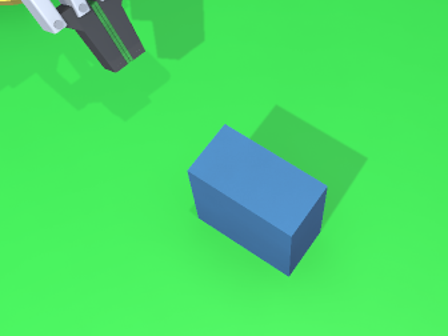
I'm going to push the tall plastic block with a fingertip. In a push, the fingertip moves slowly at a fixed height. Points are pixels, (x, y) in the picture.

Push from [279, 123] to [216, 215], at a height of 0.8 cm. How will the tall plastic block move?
It slides, and turns counterclockwise by about 50° (seen from above).
